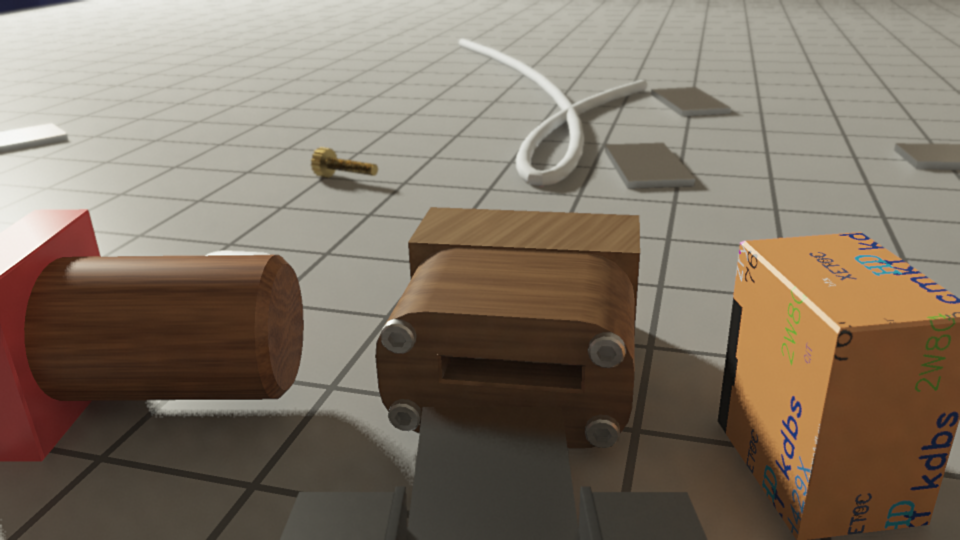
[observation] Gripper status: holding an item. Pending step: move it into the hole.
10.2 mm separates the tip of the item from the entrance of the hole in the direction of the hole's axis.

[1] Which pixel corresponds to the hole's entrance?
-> (510, 374)

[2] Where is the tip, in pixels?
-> (492, 413)

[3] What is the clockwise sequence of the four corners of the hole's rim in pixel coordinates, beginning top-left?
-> (440, 357), (582, 367), (581, 391), (441, 380)

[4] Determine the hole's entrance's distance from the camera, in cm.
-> 15.7 cm

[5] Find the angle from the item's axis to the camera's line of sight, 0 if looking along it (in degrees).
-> 36°

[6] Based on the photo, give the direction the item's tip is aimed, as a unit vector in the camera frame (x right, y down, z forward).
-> [0.00, -0.44, 0.90]

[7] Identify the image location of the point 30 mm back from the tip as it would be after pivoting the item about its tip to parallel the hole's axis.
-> (461, 528)

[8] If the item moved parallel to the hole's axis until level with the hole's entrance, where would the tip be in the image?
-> (500, 383)

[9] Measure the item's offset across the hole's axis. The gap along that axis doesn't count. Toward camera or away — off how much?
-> 3 mm away from the camera.

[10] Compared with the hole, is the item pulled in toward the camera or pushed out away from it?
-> Pushed out

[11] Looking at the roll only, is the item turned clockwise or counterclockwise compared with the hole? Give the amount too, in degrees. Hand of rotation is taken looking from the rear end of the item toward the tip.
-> clockwise, 1°

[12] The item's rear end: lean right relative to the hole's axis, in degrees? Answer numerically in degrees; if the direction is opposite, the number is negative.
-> 9

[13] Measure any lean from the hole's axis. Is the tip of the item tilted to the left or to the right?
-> The tip is tilted to the left.

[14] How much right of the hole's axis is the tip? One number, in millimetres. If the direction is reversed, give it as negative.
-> -1
